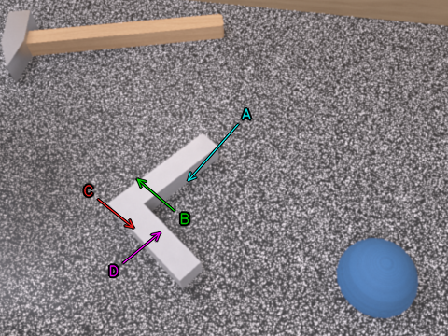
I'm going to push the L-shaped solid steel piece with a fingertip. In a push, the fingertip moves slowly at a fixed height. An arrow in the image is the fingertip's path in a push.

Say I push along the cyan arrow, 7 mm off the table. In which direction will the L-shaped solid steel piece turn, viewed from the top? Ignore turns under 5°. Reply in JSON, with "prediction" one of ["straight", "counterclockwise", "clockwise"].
{"prediction": "straight"}
